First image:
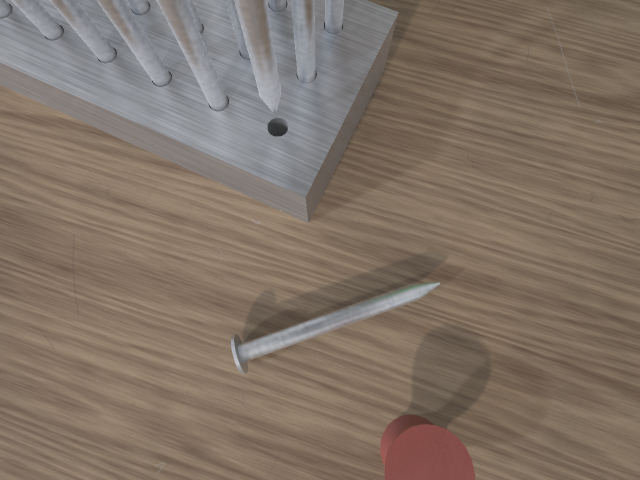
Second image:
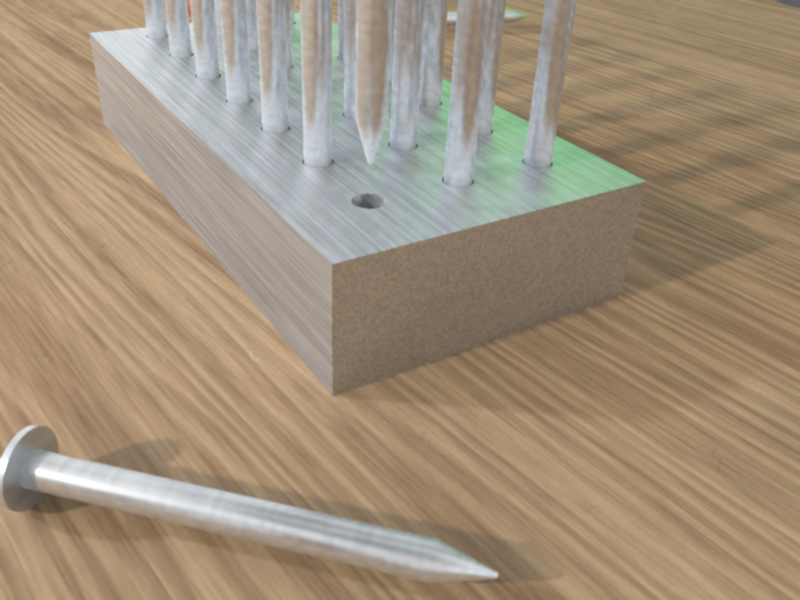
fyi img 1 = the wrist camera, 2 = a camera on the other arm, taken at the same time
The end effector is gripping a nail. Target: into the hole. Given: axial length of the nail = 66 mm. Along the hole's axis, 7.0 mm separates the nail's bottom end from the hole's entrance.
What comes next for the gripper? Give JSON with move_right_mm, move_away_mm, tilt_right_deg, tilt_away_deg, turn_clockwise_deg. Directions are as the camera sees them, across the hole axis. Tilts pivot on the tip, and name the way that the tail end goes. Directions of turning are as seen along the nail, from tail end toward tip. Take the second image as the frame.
{"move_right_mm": -0.1, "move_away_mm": -0.2, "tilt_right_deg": 0, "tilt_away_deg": 0, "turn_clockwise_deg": 0}
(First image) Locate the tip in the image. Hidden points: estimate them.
[274, 112]
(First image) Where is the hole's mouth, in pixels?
[277, 127]
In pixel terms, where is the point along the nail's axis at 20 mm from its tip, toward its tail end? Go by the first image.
[262, 57]
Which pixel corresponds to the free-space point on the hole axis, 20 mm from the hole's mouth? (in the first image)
[267, 80]
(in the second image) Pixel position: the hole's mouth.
[368, 201]
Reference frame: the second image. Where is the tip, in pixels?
[370, 163]
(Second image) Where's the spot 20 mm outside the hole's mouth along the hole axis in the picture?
[371, 89]
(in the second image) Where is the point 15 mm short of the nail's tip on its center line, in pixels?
[372, 76]
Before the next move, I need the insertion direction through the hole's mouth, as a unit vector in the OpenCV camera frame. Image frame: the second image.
[-0.05, 0.84, 0.54]
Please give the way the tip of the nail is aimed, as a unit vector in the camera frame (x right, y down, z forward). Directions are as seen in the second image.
[-0.05, 0.84, 0.55]
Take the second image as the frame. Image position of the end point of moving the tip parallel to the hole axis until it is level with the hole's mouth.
[369, 200]
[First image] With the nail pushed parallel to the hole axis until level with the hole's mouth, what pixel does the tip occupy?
[277, 126]
